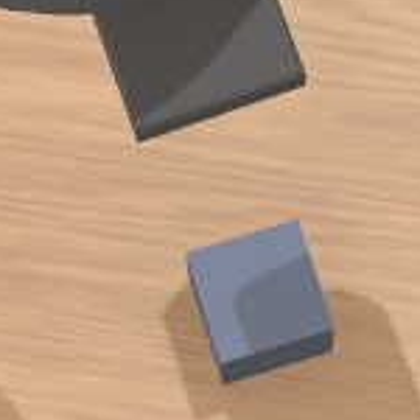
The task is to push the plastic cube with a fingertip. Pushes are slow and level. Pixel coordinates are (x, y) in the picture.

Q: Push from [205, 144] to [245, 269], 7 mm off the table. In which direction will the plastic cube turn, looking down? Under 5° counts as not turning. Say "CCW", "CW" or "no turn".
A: no turn
